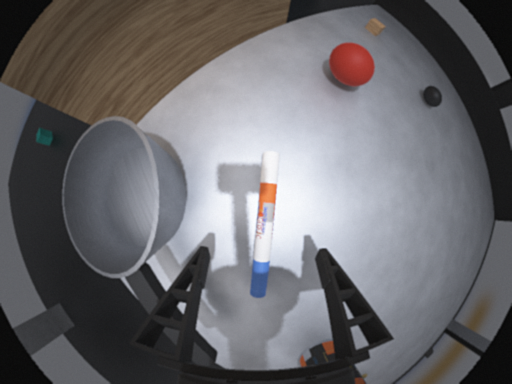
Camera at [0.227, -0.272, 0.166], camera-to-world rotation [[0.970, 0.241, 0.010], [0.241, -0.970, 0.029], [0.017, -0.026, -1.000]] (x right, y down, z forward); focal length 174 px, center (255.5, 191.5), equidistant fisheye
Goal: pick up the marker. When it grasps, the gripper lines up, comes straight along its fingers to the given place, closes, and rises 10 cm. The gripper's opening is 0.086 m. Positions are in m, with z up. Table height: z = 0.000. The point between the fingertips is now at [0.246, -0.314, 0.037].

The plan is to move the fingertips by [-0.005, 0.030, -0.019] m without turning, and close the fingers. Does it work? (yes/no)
no

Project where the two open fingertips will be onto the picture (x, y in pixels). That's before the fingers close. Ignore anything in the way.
[216, 212] and [313, 215]

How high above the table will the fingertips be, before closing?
0.018 m

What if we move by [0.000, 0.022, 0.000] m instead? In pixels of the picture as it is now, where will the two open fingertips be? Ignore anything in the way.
[215, 226] and [324, 228]

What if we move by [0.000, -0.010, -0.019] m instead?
[212, 255] and [306, 257]
